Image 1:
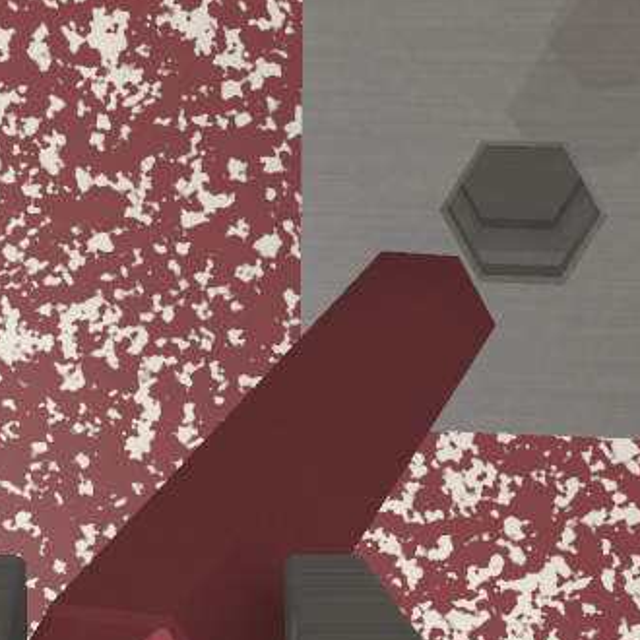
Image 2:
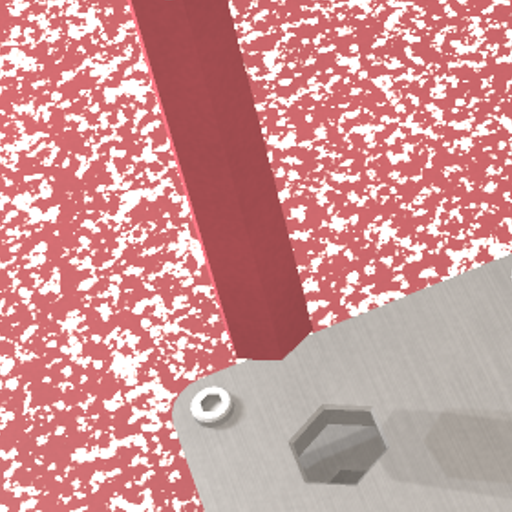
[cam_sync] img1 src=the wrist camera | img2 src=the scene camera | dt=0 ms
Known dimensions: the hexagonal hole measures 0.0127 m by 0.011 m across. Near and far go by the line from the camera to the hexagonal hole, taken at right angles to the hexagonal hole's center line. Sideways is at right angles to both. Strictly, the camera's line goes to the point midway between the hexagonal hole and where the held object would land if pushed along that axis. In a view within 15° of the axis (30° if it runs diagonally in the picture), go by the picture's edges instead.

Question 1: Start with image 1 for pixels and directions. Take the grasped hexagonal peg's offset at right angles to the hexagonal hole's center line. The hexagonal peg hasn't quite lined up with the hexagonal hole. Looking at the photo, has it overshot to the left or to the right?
It has overshot to the left.
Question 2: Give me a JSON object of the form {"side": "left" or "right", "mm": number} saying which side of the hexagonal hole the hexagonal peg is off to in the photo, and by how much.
{"side": "left", "mm": 8.0}
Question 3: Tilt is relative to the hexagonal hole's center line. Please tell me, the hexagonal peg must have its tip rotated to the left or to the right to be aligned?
To the left.
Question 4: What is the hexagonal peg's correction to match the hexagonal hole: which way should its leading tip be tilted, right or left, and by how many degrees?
Left, 9.4 degrees
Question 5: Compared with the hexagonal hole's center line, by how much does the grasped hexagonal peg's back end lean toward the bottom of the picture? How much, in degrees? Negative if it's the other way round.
-1.4
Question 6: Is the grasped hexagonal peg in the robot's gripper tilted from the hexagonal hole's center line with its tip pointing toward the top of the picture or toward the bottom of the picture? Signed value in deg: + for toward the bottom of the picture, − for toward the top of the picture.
1.4
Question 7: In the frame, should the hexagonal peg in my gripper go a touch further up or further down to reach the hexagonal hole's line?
up
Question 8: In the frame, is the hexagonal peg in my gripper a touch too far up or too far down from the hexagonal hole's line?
down
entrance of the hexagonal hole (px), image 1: (523, 212)
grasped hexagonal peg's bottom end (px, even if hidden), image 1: (419, 317)
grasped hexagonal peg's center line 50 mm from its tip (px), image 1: (248, 541)
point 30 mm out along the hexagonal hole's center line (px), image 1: (532, 312)
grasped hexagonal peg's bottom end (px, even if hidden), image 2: (269, 332)
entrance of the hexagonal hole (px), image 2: (339, 444)
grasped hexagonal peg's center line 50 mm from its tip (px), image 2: (186, 34)
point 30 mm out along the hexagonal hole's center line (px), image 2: (305, 319)
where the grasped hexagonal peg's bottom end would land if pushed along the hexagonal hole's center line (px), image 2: (292, 409)
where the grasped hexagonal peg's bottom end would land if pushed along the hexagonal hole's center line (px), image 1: (425, 255)
